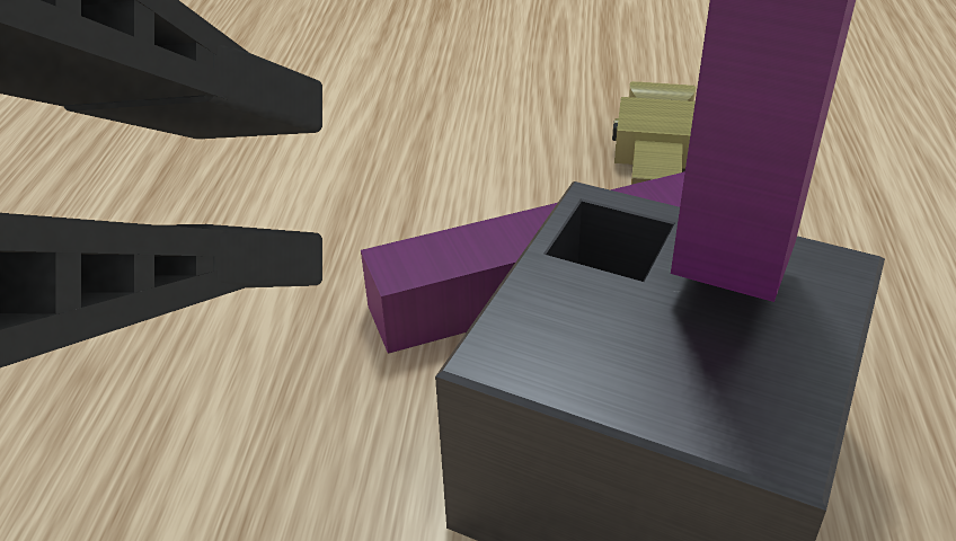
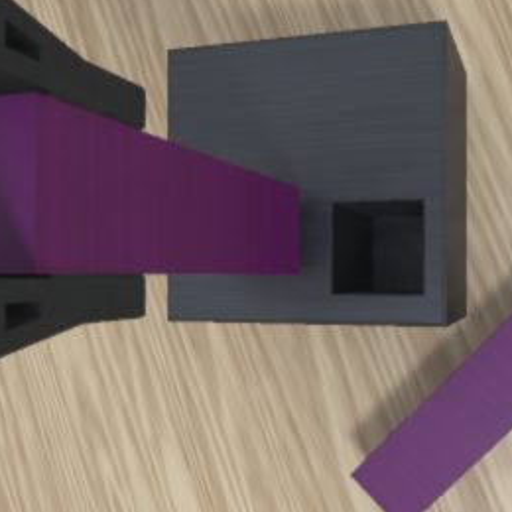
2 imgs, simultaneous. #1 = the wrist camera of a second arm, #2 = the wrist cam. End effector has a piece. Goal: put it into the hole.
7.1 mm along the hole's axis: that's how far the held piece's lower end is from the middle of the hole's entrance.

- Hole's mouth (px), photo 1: (610, 237)
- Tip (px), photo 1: (734, 257)
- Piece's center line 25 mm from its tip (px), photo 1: (752, 163)
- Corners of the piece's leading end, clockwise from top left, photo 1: (698, 217), (795, 241), (774, 302), (670, 273)
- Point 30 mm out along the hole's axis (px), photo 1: (619, 131)
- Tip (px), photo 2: (258, 231)
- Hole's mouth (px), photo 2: (376, 247)
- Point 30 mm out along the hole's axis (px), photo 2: (349, 243)
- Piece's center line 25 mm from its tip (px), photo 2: (221, 226)
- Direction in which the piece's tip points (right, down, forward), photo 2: [0.33, 0.00, 0.95]
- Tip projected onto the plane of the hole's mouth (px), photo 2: (267, 233)
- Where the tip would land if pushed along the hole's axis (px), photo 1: (729, 281)
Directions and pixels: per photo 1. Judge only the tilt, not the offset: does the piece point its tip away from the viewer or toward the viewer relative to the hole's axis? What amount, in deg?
0.0°
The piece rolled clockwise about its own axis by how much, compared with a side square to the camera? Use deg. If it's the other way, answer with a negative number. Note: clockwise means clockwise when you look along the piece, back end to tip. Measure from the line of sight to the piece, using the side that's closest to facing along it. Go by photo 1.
7.2
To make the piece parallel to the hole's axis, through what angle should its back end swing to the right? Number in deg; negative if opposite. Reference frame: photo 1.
0.0
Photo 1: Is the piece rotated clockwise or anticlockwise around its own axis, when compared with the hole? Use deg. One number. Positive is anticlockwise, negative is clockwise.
0.0
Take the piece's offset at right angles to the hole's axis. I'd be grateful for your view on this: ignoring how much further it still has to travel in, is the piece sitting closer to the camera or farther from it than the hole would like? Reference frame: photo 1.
closer
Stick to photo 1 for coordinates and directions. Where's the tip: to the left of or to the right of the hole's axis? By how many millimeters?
28.6 mm right
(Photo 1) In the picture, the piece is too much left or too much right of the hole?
Too much right
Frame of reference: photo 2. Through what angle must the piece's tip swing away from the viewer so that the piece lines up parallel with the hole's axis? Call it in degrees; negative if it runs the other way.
0.0
